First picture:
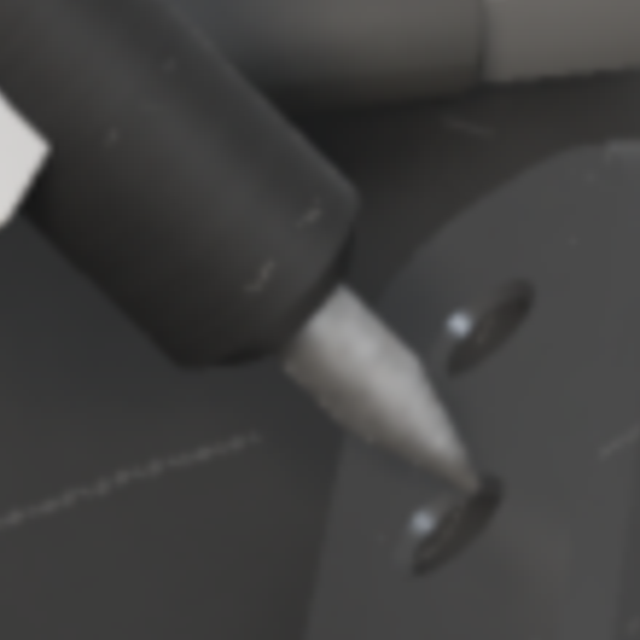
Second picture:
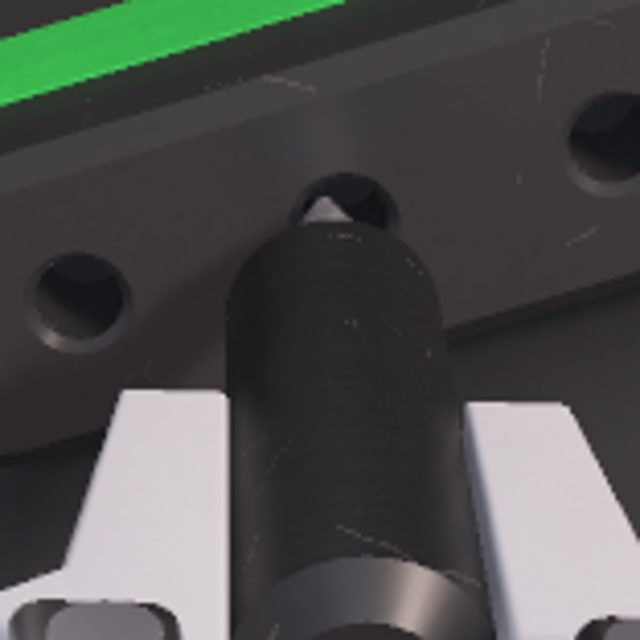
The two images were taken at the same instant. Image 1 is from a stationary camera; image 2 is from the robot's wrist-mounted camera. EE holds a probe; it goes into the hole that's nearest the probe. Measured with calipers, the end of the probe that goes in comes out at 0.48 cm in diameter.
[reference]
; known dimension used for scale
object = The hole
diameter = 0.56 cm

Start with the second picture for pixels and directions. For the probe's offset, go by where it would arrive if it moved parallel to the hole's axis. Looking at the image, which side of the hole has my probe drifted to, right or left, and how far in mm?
Left, 1.2 mm
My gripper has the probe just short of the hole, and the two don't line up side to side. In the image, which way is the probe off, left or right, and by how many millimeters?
Left, 1.2 mm
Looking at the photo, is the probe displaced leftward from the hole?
Yes
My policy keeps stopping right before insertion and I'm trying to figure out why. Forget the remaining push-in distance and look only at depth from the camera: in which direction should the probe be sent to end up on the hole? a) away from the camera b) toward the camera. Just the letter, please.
a
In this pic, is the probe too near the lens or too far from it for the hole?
Too near
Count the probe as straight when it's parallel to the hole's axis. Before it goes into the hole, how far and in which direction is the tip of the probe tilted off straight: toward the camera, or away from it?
2° toward the camera
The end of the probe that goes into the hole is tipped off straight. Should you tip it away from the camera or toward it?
away
